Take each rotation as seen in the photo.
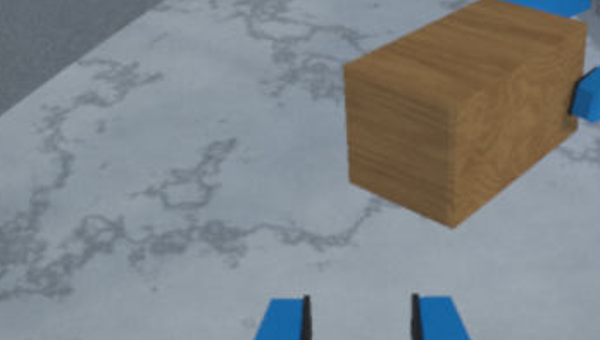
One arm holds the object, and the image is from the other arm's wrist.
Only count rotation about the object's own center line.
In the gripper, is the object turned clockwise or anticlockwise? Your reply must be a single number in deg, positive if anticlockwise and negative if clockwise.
7
